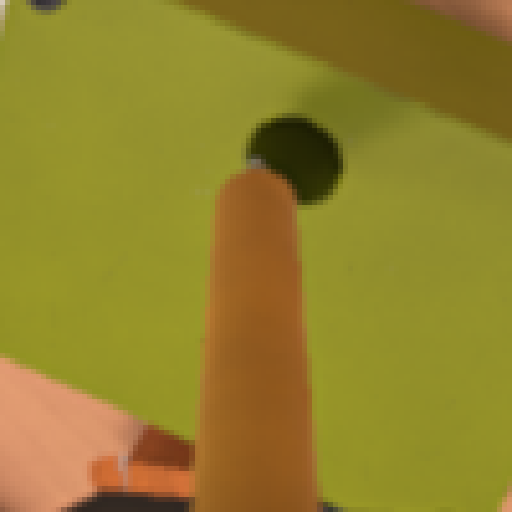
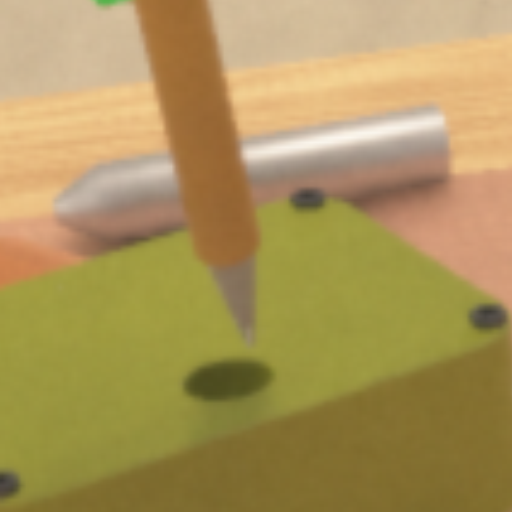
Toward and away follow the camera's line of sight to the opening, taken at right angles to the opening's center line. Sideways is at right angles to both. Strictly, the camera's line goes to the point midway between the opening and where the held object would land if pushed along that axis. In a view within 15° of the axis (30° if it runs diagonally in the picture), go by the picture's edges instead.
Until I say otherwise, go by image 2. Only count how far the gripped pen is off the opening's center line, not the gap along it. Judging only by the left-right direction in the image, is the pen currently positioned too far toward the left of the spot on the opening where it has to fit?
No

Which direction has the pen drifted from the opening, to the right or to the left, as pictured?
It has drifted to the right.

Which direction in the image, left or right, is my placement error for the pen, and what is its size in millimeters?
Right, 3.9 mm

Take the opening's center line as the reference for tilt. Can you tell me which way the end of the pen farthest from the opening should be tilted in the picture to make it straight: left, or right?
Right

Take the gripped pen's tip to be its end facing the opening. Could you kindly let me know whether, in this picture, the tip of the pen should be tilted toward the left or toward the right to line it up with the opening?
The tip should be tilted toward the left.

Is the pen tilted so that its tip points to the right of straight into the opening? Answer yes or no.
yes

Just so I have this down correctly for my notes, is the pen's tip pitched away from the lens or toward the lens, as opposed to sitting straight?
Away

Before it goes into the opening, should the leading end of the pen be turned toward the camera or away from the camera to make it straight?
toward

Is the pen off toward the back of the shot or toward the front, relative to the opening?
Toward the back
